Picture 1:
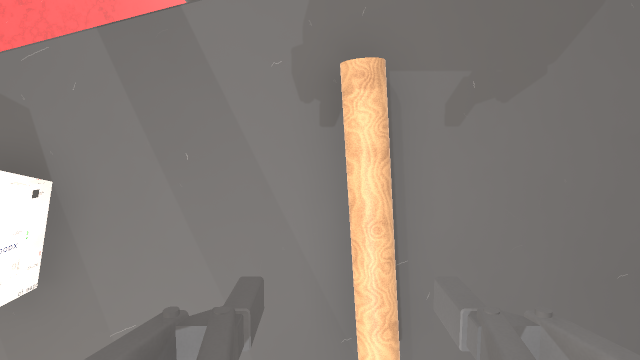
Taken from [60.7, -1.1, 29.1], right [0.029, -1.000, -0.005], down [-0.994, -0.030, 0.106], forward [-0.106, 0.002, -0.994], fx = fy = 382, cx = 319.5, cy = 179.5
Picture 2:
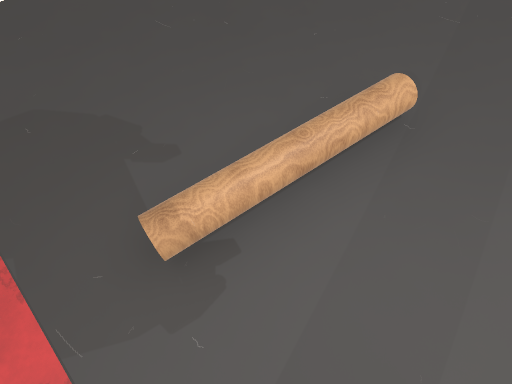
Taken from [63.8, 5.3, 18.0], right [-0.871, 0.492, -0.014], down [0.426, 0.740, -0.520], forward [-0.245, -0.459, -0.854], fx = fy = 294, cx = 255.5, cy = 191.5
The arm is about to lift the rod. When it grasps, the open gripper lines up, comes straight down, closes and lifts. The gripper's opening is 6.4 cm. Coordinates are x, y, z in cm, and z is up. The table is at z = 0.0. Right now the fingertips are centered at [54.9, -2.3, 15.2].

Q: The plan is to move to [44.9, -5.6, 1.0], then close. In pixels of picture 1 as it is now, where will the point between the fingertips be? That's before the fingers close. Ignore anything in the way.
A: [373, 344]

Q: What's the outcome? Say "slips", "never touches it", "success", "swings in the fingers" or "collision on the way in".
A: success
